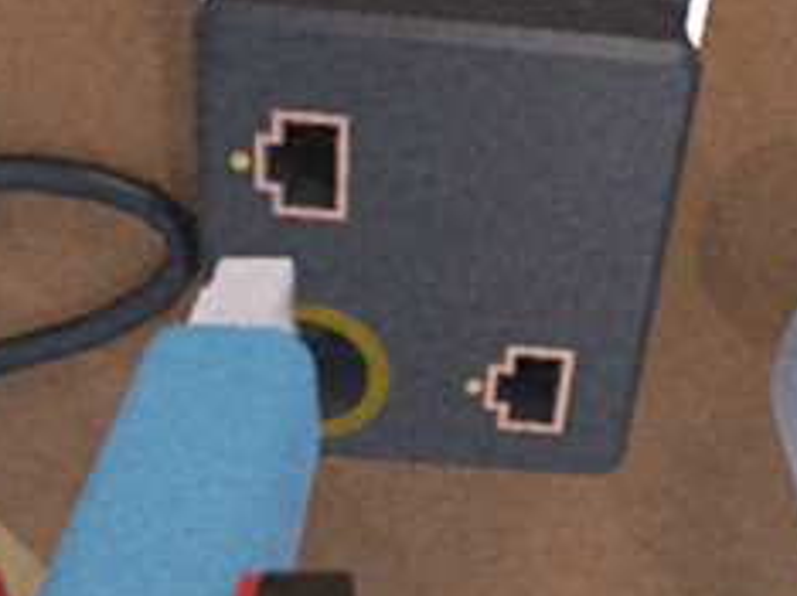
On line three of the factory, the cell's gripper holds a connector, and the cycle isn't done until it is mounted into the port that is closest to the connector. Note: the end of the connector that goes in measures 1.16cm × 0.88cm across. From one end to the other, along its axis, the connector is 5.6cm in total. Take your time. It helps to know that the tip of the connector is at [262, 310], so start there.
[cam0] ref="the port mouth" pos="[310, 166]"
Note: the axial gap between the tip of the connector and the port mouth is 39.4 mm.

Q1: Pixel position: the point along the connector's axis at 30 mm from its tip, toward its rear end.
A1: [200, 507]
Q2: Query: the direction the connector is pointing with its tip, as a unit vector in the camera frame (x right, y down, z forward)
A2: [0.00, -0.55, 0.84]
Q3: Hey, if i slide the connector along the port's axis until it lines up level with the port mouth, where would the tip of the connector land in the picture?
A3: [310, 135]
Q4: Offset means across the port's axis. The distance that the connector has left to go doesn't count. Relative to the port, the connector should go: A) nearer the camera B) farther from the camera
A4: B
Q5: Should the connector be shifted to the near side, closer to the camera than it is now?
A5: No
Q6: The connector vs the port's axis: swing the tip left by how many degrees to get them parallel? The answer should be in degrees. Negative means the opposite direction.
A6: 1
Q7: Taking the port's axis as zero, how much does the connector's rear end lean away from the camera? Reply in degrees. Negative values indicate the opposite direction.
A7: -2
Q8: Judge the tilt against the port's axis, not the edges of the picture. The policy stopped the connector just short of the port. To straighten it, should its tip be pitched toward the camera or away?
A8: Its tip should be pitched toward the camera.
